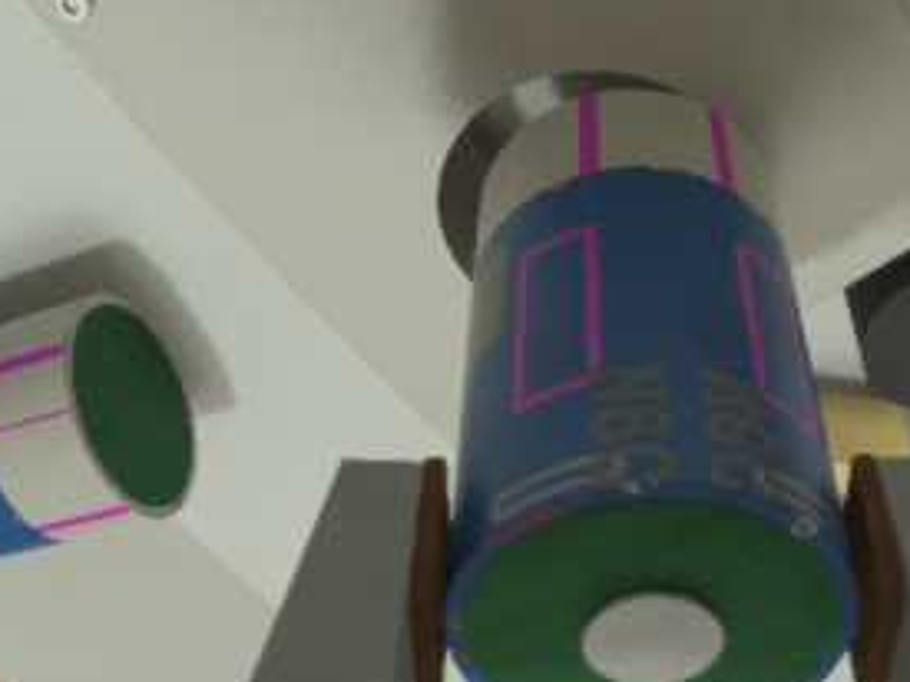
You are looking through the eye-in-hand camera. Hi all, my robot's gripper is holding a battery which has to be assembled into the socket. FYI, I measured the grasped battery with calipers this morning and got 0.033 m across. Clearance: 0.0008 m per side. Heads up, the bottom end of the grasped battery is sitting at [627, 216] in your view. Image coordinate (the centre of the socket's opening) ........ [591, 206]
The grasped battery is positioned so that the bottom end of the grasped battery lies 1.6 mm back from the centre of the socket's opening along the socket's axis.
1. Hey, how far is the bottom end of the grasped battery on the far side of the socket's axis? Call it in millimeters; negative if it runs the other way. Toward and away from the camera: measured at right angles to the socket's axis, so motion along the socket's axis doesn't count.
+1
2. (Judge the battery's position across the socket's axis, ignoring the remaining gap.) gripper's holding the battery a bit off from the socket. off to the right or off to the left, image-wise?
to the right
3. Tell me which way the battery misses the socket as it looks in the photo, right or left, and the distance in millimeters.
Right, 4 millimeters
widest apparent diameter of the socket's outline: 308 px
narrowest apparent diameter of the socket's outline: 256 px
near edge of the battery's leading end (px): [622, 87]
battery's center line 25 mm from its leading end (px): [636, 355]
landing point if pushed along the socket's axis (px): [627, 209]
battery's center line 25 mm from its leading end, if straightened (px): [636, 355]
